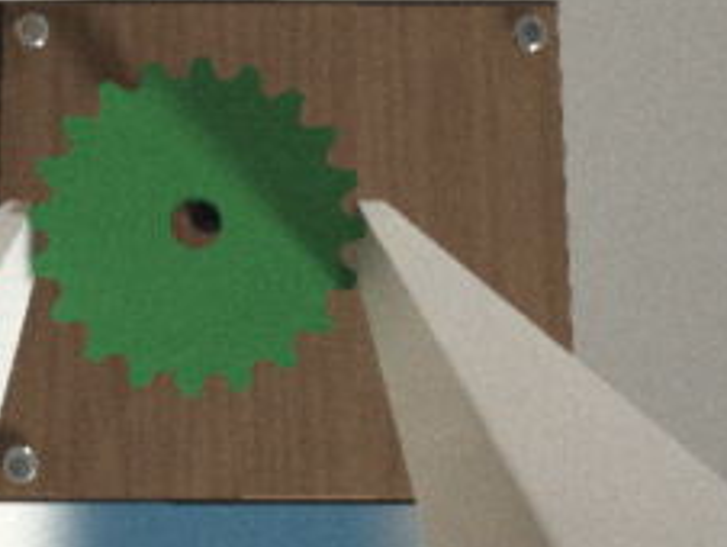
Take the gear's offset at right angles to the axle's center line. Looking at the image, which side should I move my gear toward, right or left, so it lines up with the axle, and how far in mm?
Right, 2 mm
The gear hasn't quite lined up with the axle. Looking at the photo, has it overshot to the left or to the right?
It has overshot to the left.
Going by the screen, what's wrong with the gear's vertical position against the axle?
It's low
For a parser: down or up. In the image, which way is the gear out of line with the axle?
down
